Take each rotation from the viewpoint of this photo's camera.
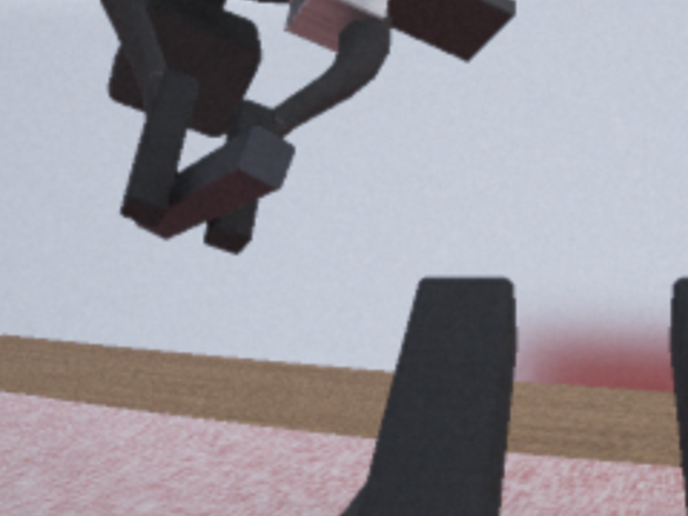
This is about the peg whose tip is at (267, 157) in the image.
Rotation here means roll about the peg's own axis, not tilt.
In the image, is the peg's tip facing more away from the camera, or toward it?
toward
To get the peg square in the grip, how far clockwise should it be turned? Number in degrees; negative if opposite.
-6
